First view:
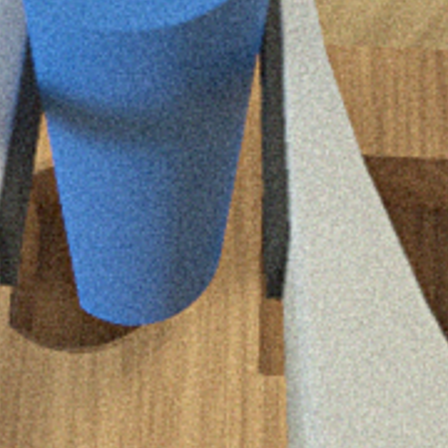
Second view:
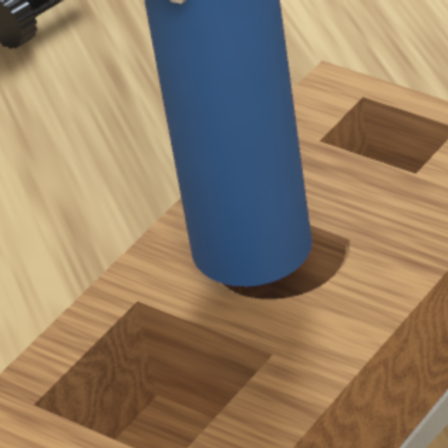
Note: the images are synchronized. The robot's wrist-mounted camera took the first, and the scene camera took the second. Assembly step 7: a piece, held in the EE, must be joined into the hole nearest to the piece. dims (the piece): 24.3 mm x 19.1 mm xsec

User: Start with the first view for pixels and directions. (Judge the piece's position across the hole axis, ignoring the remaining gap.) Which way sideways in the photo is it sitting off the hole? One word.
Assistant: right
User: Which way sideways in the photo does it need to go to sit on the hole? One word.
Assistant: left
